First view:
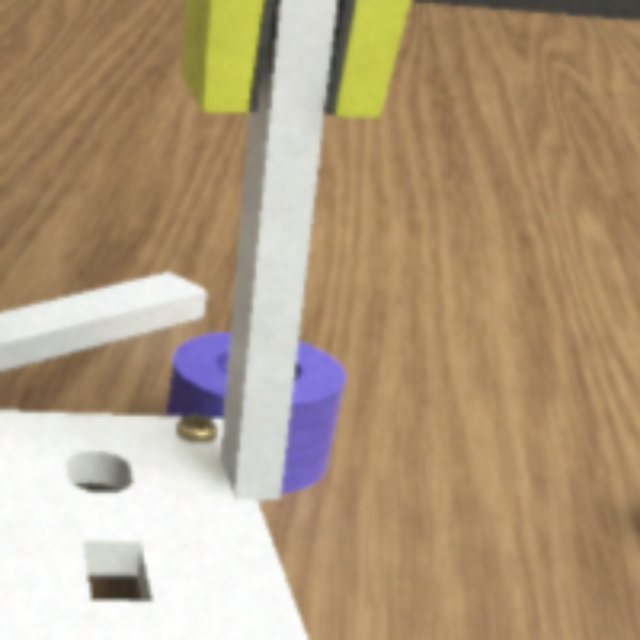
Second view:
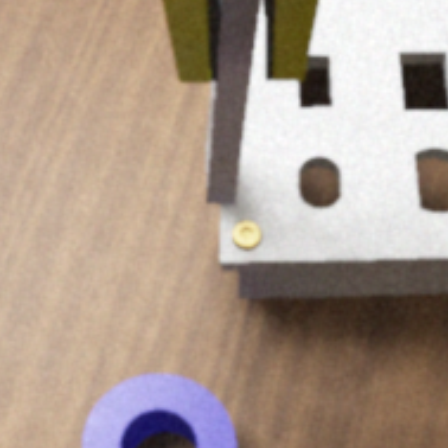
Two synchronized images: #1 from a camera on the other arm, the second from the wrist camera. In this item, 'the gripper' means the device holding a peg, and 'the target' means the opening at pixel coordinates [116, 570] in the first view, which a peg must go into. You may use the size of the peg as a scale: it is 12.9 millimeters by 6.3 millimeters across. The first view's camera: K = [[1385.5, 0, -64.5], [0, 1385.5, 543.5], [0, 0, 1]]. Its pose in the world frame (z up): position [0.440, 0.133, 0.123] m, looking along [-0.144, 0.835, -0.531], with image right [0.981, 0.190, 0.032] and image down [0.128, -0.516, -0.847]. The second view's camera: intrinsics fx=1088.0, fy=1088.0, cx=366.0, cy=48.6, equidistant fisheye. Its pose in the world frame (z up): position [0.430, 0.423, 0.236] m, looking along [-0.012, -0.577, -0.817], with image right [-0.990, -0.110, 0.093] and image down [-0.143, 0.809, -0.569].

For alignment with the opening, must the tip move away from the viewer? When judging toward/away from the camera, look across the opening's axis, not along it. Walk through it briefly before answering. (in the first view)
The first view: tip at (249, 476), opening at (116, 570)
The second view: tip at (220, 178), opening at (315, 81)
Let g be the gap along the axis, d the offset away from the first view's camera, and s the offset to the right in the first view
s ≈ 15.8 mm
In the first view it looks 15.7 mm out along the axis: 0.84 g + 0.54 d - 0.03 s = 15.7
In the second view it looks -22.9 mm out along the axis: 0.55 g - 0.83 d + 0.08 s = -22.9
Solving: g = 0.4 mm, d = 29.4 mm
Final answer: No
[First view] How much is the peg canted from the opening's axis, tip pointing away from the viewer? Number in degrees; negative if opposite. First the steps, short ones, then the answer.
If it were straight, the peg would be seen about 62° from end-on
It's seen about 60° from end-on
Its top leans 62 - 60 = 2° toward the viewer, so its tip points away from the viewer
Final answer: 2
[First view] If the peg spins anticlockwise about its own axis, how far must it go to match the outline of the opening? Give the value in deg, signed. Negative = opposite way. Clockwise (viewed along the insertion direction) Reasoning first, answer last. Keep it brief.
Across its tip, its midline runs from (227, 477) to (271, 476)
Matched to the opening, that would run from (227, 477) to (271, 476)
So it's rolled about 0°
Final answer: 0
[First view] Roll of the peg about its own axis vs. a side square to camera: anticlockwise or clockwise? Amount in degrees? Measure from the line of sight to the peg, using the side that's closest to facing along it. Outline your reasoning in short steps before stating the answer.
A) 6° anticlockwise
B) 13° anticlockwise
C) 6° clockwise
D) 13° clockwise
Across its tip, its midline runs from (227, 477) to (271, 476)
Square to the camera, that would run from (226, 475) to (271, 478)
So it's rolled about 13° anticlockwise
Final answer: B
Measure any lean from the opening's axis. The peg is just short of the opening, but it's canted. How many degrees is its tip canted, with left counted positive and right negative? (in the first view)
-4°
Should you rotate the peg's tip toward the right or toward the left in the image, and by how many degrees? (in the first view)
Toward the left, 4°
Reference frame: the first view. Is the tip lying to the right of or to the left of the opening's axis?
Right
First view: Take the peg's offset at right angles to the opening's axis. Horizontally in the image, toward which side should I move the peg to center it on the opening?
The left.
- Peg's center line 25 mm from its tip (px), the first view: (264, 317)
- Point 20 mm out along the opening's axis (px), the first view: (133, 432)
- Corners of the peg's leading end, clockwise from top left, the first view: (220, 455), (262, 454), (279, 499), (234, 500)
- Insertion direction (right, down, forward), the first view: [-0.03, 0.85, 0.53]
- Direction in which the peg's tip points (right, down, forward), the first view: [0.04, 0.84, 0.55]
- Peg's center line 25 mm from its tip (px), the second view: (226, 116)
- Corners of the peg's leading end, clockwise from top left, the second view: (206, 152), (234, 153), (235, 204), (205, 204)
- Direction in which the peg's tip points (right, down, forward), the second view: [-0.16, 0.59, 0.79]
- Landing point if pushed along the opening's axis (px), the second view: (220, 179)
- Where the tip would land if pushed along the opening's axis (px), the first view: (248, 480)
